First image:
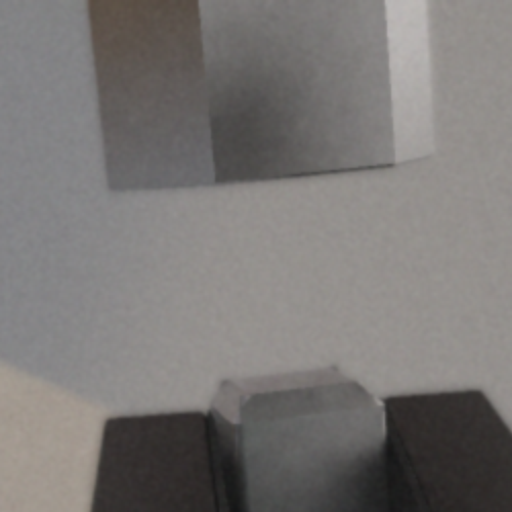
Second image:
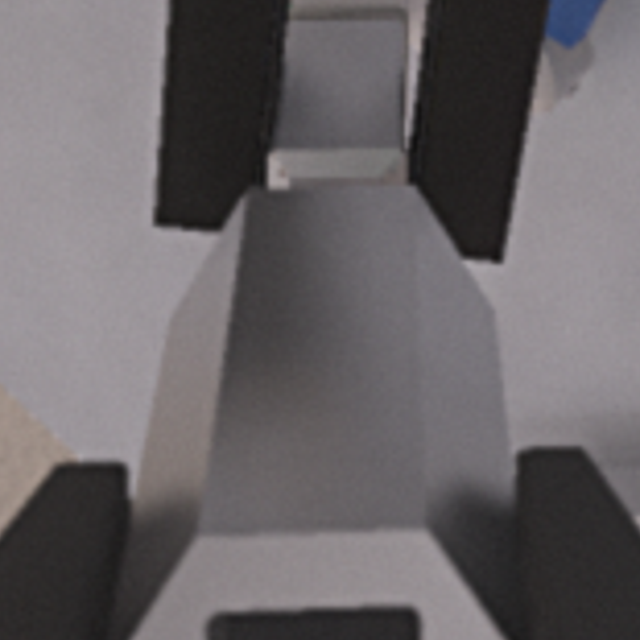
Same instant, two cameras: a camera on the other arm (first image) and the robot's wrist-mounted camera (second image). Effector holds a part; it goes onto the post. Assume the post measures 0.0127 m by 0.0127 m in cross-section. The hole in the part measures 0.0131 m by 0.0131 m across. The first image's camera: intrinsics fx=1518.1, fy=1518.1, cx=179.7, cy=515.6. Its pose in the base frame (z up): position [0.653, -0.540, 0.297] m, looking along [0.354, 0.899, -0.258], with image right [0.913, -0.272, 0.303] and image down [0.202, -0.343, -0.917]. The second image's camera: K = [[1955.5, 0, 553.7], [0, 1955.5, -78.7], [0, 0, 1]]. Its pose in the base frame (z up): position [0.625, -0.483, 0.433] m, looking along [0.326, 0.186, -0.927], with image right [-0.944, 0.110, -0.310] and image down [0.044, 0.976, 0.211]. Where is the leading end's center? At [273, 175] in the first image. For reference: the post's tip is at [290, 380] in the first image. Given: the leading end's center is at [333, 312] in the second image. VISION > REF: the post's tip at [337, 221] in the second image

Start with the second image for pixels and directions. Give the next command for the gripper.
It's lined up and straight, so guide it straight on.
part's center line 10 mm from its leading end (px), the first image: [263, 46]
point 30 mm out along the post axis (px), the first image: [259, 5]
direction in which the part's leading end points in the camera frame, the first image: [0.10, 0.96, 0.24]
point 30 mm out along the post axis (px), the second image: [329, 396]
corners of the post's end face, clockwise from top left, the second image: [279, 170], [394, 168], [395, 270], [282, 273]
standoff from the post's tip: 16.9 mm
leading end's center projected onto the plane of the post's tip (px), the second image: [337, 221]
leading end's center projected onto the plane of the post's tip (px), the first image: [290, 380]
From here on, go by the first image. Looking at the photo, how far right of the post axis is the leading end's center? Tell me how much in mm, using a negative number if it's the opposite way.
0.0
